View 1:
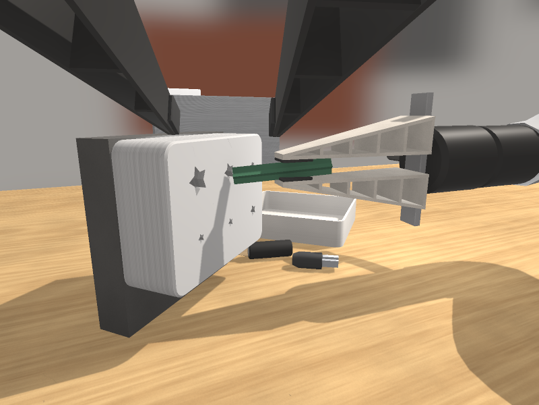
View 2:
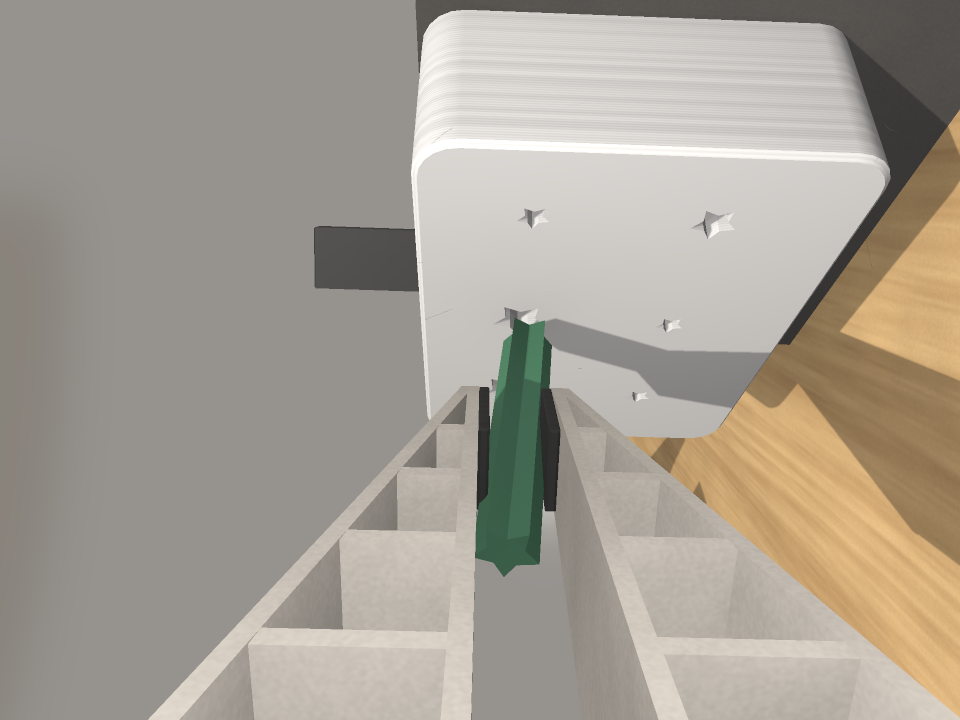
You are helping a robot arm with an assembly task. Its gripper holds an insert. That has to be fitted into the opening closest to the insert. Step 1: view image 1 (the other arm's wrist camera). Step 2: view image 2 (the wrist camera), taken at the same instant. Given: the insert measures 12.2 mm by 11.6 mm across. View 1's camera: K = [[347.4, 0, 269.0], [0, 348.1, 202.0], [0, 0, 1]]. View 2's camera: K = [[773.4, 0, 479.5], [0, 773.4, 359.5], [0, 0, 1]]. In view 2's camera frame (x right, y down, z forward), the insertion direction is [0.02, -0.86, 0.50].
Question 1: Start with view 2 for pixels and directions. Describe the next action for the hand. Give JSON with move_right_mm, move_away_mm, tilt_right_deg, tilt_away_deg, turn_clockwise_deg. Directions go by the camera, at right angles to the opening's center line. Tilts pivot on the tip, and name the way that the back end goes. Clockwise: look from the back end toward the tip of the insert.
{"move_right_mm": -2.1, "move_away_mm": -1.5, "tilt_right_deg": 4, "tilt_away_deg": 25, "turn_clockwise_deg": 1}
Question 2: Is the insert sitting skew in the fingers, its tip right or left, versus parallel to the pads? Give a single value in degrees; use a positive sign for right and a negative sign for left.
5
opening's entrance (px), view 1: (229, 171)
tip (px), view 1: (233, 175)
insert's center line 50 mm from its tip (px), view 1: (302, 168)
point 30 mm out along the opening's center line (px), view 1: (267, 174)
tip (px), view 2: (528, 336)
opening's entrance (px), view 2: (519, 320)
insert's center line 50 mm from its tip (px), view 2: (514, 474)
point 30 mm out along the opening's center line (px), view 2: (520, 429)
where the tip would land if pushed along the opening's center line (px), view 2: (528, 323)
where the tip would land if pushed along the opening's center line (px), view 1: (228, 175)
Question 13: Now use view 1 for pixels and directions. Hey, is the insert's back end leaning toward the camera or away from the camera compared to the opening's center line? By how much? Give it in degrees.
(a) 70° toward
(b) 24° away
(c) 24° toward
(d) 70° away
b
